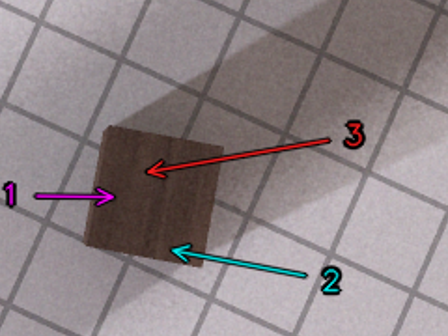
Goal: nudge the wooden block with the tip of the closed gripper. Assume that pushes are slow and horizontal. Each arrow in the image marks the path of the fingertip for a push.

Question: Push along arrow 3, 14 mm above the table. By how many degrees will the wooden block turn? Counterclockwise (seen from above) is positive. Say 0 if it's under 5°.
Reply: 39

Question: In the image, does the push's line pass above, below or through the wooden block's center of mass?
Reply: Above it

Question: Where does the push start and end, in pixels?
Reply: From (328, 140) to (148, 171)
